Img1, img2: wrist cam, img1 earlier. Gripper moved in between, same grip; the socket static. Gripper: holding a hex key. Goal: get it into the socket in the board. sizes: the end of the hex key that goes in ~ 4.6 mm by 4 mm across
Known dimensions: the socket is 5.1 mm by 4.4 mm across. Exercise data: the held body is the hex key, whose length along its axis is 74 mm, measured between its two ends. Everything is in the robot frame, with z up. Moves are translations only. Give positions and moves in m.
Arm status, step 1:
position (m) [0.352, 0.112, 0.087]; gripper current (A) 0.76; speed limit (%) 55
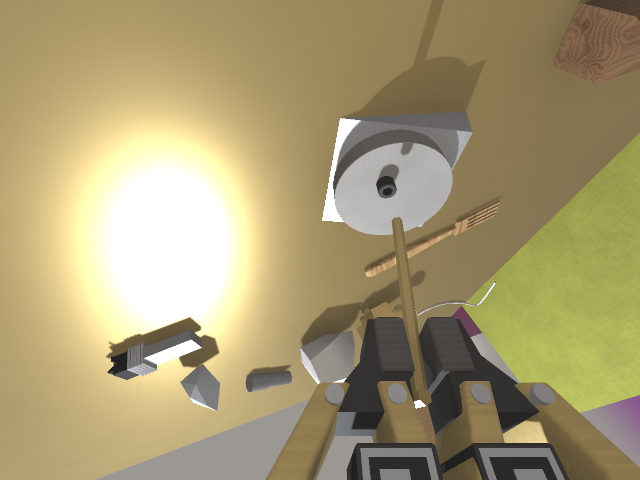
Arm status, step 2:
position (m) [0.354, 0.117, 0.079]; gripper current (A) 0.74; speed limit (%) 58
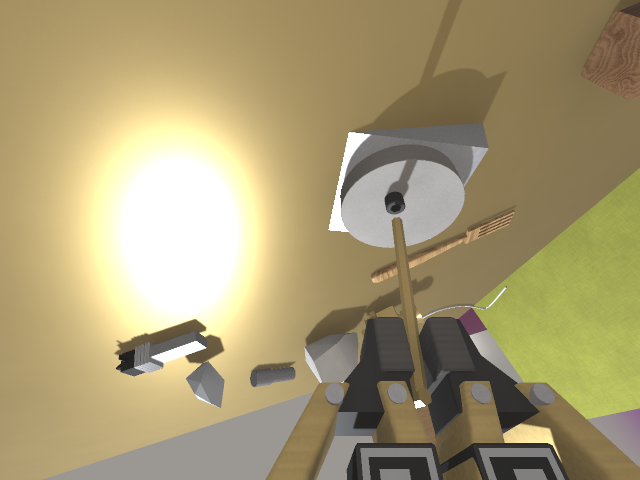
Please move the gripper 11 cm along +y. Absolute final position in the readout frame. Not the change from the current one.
[0.354, 0.227, 0.079]
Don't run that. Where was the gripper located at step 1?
[0.352, 0.112, 0.087]
